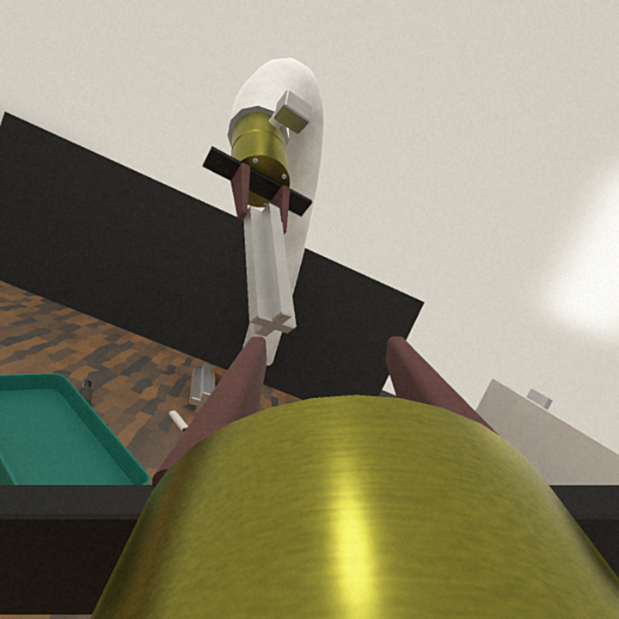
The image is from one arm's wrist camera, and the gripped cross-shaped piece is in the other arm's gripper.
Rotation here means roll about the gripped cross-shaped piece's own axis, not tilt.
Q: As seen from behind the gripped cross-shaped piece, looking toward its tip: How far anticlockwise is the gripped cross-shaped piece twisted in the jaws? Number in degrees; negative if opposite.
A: 5

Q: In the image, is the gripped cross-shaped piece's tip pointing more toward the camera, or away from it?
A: Toward

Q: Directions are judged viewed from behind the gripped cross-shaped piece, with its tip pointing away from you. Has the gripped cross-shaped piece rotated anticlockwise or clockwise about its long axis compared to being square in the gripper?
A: Anticlockwise

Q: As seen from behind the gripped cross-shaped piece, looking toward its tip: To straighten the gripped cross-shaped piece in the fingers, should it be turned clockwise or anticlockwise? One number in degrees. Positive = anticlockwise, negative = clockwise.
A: -5

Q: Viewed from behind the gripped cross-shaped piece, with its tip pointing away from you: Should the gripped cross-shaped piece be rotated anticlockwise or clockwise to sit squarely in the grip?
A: Clockwise
